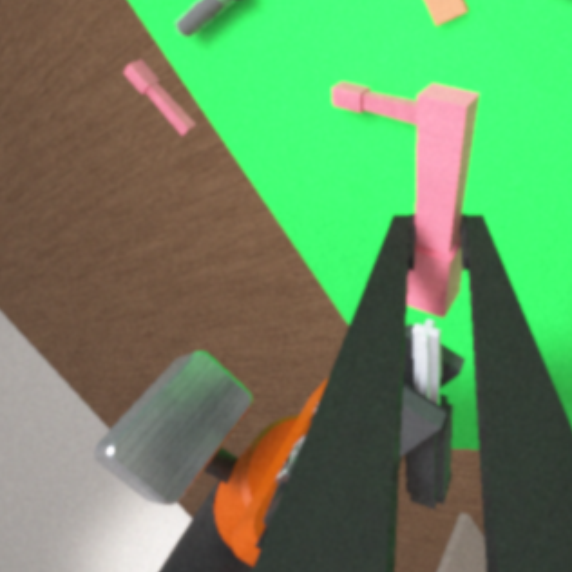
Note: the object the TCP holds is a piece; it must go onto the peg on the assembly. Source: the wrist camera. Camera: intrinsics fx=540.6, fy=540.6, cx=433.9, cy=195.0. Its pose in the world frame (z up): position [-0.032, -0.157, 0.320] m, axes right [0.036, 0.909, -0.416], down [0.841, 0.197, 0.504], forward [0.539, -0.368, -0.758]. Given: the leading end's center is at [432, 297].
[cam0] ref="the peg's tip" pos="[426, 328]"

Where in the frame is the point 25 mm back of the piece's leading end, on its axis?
[437, 231]
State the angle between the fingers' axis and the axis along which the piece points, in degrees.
93
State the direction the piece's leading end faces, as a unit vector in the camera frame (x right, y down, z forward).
[-0.06, 0.83, 0.55]
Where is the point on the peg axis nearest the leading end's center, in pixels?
[426, 301]
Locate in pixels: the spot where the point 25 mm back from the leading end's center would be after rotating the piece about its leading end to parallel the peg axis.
[432, 234]
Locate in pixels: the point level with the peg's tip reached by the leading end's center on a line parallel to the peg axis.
[432, 324]
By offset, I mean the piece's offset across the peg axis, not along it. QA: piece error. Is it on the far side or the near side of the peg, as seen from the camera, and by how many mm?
Far side, 2 mm
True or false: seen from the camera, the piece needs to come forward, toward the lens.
True
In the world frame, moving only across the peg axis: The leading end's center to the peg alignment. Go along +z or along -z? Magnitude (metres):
0.002 m +z
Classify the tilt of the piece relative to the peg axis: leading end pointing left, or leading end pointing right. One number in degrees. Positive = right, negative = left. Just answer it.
-4
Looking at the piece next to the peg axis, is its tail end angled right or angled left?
right
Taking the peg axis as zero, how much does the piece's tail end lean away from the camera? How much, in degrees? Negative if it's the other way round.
3
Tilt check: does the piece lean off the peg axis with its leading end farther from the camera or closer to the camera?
closer
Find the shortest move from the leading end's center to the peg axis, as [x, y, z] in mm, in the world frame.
[0.0, -0.9, 2.2]
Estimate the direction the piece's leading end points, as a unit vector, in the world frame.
[1.00, -0.09, 0.03]
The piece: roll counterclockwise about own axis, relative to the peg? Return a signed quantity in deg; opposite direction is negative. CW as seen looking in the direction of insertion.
-6
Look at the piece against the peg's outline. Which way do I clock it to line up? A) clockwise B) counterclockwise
B
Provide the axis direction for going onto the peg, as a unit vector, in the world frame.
[1.00, -0.06, -0.05]
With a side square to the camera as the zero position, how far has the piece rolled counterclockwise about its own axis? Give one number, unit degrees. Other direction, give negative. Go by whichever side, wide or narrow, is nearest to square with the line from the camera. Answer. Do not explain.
-21
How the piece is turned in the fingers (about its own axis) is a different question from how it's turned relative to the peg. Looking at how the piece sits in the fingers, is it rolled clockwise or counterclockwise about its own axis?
clockwise
